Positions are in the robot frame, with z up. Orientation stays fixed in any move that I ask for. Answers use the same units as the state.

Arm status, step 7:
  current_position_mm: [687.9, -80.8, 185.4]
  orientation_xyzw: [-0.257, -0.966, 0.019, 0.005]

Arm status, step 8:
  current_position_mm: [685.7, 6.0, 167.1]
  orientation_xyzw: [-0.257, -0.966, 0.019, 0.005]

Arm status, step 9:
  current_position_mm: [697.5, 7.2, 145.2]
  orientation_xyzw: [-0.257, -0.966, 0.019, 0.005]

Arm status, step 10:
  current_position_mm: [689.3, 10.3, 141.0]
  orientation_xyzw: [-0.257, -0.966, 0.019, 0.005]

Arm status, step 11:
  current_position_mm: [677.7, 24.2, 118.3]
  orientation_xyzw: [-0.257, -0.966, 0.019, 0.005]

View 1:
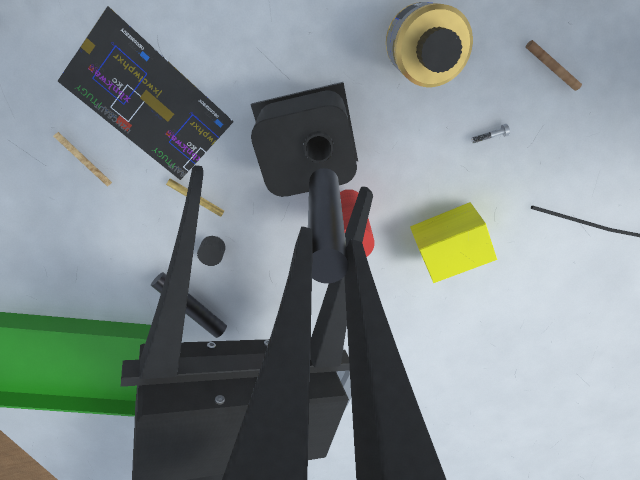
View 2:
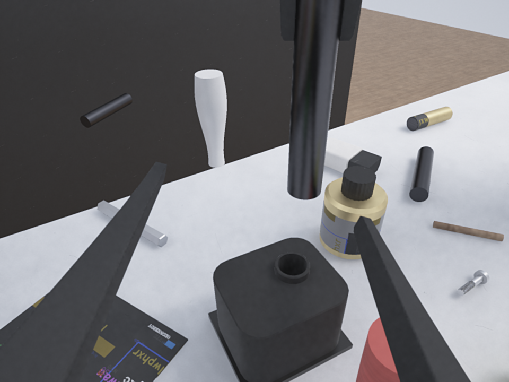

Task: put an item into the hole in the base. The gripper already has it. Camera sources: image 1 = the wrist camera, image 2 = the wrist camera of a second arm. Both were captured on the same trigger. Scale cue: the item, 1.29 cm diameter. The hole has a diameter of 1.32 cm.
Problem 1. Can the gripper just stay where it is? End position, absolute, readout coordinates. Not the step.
[677.7, 24.2, 118.3]

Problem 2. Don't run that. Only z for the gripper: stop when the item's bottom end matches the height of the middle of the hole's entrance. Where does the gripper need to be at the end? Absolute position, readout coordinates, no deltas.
[677.7, 24.2, 76.8]
